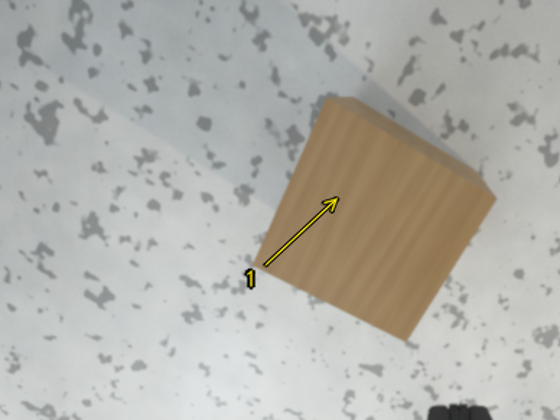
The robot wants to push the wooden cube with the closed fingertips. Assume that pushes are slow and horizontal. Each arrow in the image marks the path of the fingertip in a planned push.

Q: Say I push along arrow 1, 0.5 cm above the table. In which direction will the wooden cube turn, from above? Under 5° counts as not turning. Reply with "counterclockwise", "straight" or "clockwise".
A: clockwise
